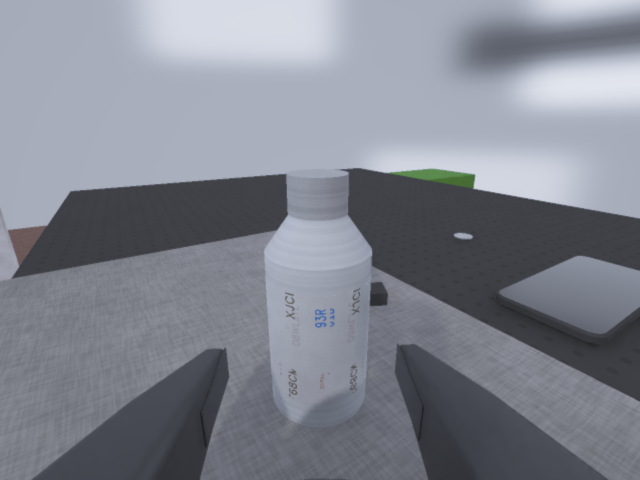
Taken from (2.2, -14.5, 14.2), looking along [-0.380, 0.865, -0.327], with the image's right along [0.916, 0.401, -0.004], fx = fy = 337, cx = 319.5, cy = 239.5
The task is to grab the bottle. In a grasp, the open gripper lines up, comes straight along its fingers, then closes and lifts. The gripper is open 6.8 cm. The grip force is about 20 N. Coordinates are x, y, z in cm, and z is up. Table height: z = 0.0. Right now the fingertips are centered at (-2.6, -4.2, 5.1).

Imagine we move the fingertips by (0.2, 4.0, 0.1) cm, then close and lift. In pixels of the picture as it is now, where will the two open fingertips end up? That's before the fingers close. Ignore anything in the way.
(282, 312) and (416, 309)

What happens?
A finger hits the bottle on the way in.
